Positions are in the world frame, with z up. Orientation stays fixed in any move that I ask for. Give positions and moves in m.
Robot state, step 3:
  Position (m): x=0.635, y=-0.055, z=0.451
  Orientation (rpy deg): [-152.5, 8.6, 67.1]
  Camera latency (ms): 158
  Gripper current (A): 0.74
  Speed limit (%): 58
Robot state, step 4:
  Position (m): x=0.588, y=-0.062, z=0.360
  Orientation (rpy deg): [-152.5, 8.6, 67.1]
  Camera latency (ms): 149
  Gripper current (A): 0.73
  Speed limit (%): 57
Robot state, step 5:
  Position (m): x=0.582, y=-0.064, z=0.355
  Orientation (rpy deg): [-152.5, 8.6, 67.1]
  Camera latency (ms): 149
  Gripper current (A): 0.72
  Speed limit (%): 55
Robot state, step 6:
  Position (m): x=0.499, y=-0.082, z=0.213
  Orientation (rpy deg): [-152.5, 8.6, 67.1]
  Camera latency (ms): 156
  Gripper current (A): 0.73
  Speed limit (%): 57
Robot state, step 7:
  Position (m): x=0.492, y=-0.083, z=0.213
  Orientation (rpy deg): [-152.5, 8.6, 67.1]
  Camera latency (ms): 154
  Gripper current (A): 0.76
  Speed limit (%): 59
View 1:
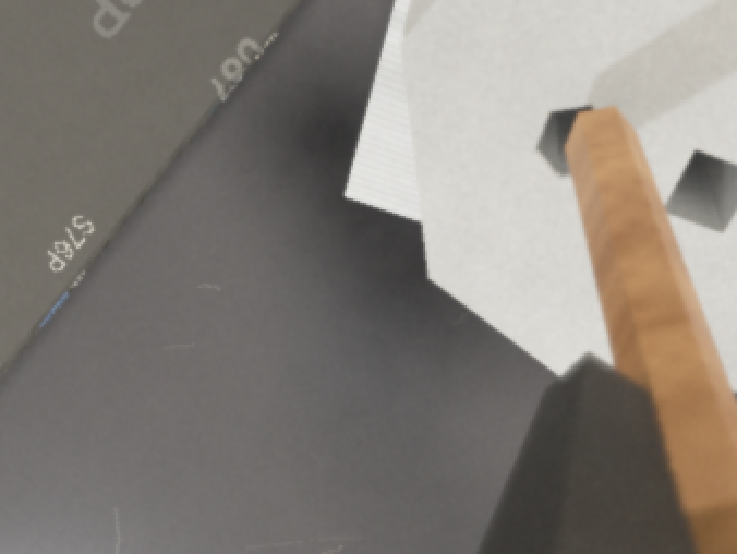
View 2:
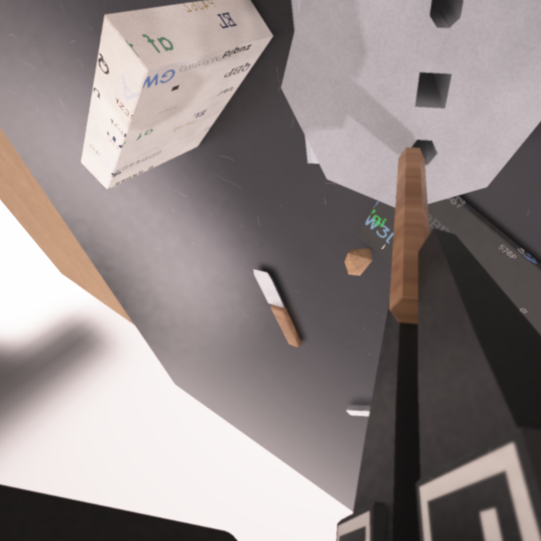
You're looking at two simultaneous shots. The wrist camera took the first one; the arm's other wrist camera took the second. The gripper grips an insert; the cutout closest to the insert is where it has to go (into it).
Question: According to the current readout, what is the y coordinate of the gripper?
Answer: -0.083
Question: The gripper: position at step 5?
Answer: x=0.582, y=-0.064, z=0.355
